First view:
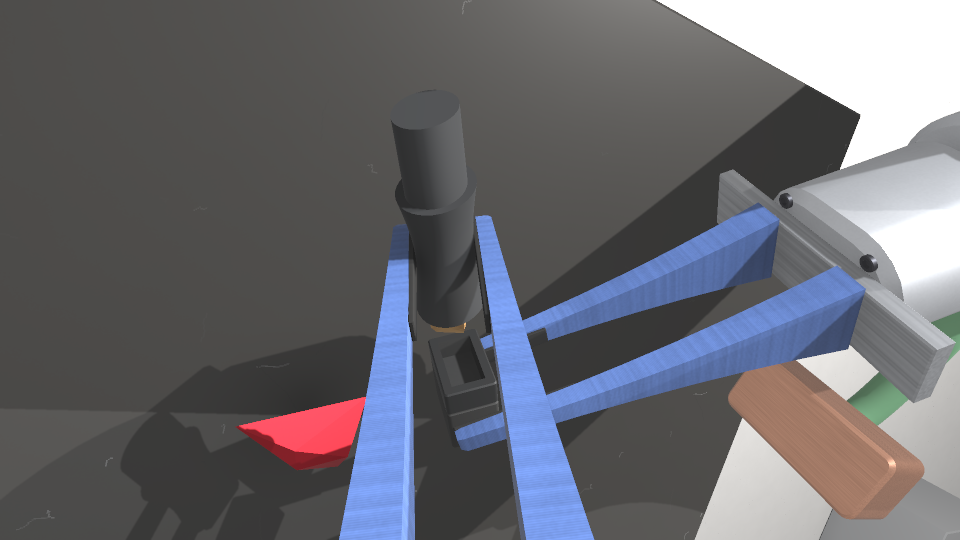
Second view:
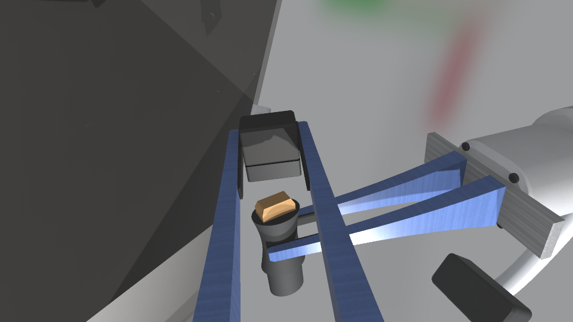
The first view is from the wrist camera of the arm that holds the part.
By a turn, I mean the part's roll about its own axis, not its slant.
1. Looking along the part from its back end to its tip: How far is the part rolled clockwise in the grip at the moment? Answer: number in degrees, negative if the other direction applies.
+13
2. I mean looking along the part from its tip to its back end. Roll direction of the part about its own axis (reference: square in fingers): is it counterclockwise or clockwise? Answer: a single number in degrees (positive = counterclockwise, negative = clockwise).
+13
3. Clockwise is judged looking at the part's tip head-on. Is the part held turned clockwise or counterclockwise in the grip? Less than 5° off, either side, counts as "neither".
counterclockwise
